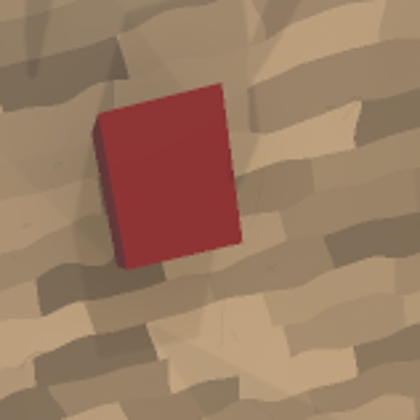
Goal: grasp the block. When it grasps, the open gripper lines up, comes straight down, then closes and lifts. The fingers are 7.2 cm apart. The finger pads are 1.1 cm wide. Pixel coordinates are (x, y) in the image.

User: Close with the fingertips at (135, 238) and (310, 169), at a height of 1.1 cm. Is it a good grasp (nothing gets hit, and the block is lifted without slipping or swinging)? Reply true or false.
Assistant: false
